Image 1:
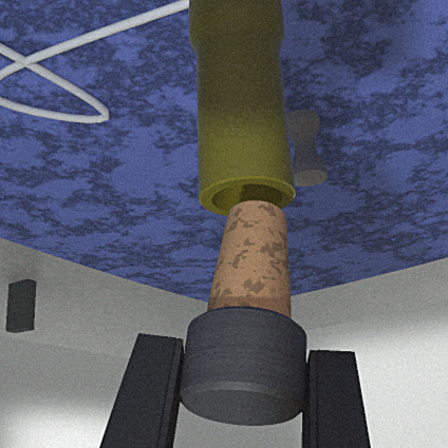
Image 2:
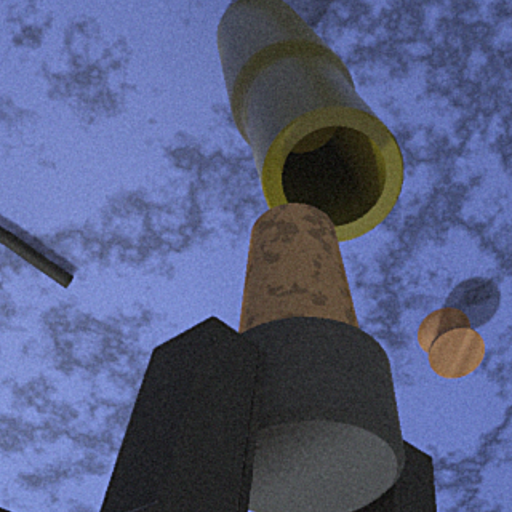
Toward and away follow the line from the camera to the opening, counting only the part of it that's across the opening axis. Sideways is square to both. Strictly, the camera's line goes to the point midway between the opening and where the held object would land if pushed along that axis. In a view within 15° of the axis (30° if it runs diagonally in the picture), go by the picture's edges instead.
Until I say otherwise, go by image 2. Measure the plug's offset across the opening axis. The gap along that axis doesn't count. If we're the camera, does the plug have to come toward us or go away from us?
toward us
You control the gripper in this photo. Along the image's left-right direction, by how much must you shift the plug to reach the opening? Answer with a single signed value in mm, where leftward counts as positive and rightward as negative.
-9.0 mm
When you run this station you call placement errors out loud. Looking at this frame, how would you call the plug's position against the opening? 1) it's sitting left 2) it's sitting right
1
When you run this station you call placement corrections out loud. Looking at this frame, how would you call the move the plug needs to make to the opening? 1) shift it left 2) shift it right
2
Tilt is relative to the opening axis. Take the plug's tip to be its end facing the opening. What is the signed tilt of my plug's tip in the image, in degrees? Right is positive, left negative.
10.7°
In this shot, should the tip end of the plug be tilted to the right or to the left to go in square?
It should be tilted to the left.
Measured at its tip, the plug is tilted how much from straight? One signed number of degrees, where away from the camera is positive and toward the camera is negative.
-14.1°
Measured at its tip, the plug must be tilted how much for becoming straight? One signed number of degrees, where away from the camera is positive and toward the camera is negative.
+14.1°
